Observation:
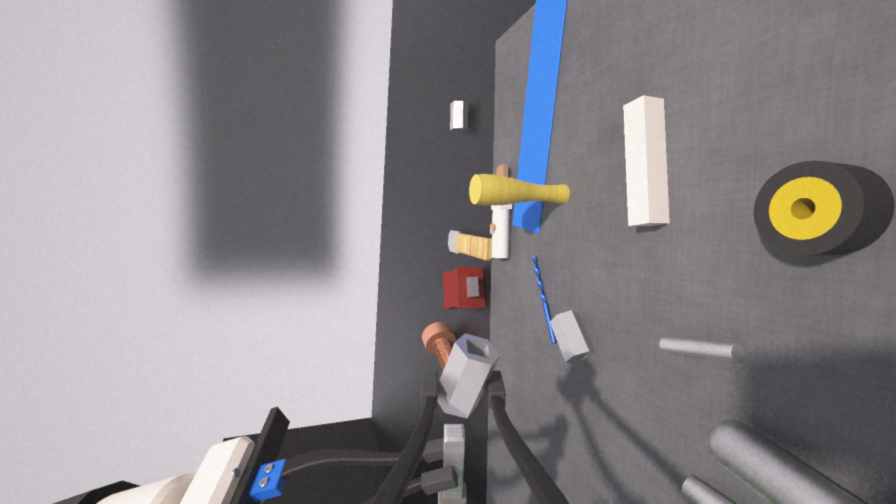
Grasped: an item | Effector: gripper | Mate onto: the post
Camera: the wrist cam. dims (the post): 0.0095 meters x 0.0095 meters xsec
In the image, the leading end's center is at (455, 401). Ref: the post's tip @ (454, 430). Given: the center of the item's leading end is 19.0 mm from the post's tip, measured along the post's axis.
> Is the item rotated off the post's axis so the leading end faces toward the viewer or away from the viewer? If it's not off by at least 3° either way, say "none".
Toward
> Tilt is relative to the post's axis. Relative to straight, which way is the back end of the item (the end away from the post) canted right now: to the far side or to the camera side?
Far side
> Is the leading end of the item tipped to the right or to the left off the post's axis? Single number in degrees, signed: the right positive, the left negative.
-18
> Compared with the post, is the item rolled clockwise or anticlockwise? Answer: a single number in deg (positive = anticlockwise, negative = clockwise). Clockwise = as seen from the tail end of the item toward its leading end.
-2
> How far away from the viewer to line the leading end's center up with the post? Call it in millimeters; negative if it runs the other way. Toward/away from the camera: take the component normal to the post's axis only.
-0.1
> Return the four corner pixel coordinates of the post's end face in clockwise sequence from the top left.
(445, 423), (462, 423), (463, 437), (446, 438)
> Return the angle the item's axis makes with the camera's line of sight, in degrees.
51
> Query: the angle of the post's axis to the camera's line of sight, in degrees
38
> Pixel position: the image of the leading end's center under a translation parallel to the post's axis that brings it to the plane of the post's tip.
(454, 430)
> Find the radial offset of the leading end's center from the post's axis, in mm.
0.2
